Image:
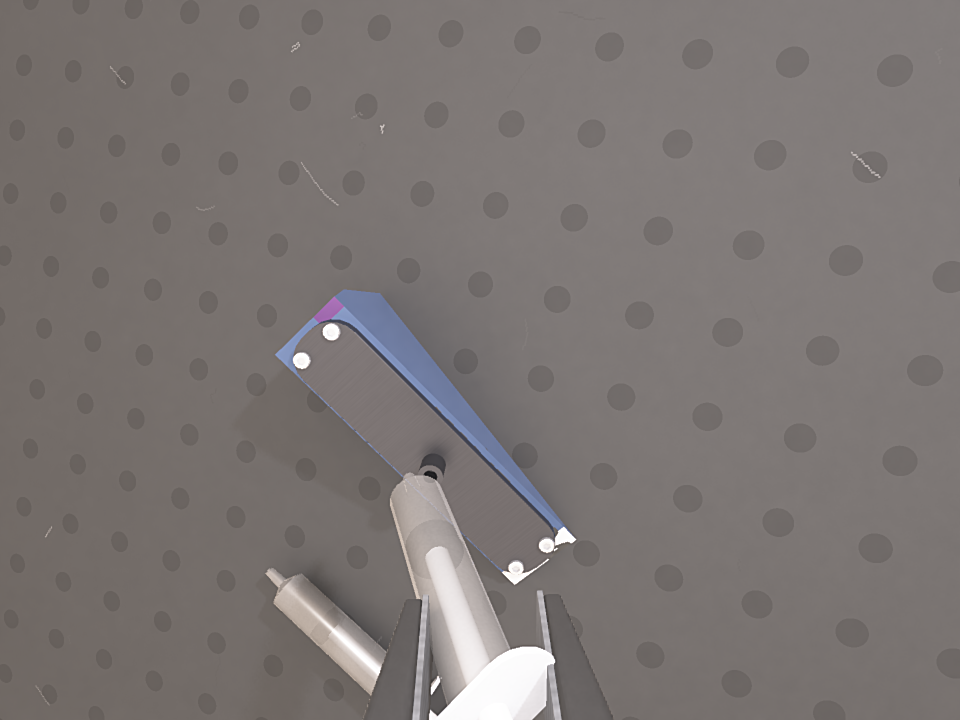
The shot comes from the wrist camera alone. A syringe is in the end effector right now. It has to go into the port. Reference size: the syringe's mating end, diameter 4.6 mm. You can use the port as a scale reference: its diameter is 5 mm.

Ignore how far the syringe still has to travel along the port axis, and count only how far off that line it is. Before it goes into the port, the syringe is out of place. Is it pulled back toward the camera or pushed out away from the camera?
Pulled back
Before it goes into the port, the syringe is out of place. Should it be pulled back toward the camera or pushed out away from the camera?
Pushed out
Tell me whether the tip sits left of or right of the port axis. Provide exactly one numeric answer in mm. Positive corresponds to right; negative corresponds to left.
-6
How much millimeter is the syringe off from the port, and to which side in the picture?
6 mm to the left
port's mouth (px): [430, 476]
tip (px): [409, 477]
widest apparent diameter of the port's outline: 14 px
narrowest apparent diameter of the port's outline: 13 px
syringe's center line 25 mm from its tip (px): [426, 527]
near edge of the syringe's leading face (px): [410, 472]
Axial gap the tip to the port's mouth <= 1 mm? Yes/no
no
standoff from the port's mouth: 24 mm
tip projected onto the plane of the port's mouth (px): [420, 444]
